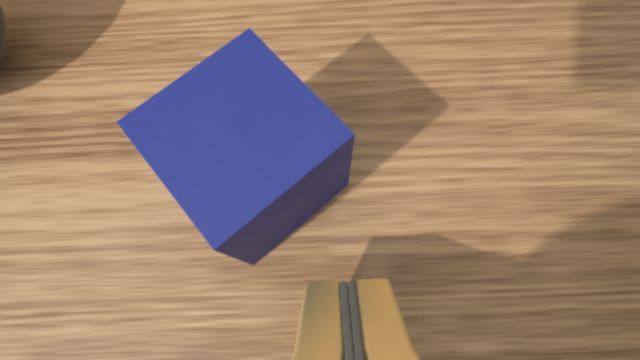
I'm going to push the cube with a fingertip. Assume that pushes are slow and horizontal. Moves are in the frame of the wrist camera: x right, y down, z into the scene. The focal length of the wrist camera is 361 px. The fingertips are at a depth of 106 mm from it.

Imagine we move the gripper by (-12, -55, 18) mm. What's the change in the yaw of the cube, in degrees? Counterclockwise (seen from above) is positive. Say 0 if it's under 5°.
40

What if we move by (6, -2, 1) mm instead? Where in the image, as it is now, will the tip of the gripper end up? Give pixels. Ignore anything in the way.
(367, 297)
